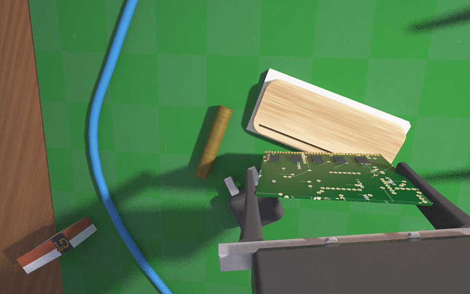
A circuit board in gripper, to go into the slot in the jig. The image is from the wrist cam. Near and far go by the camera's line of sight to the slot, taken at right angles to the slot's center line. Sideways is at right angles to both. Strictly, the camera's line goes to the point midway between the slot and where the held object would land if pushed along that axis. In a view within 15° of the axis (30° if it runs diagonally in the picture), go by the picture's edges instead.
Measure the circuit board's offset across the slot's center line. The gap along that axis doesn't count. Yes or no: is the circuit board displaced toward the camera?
No
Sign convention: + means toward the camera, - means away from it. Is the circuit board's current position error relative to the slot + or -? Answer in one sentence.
The error is -.
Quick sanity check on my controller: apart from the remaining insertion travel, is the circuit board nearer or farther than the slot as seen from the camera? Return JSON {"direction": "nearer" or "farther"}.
{"direction": "farther"}
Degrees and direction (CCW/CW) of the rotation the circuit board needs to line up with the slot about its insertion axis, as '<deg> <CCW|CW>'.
21 CW
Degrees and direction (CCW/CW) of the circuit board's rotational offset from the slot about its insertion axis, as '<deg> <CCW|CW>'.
21 CCW
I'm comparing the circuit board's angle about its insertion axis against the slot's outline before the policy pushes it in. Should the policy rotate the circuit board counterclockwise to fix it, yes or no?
No.
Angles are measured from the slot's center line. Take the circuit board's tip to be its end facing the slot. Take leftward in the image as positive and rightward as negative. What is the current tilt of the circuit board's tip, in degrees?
-2°
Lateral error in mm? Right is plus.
6.0 mm
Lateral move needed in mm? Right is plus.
-6.0 mm
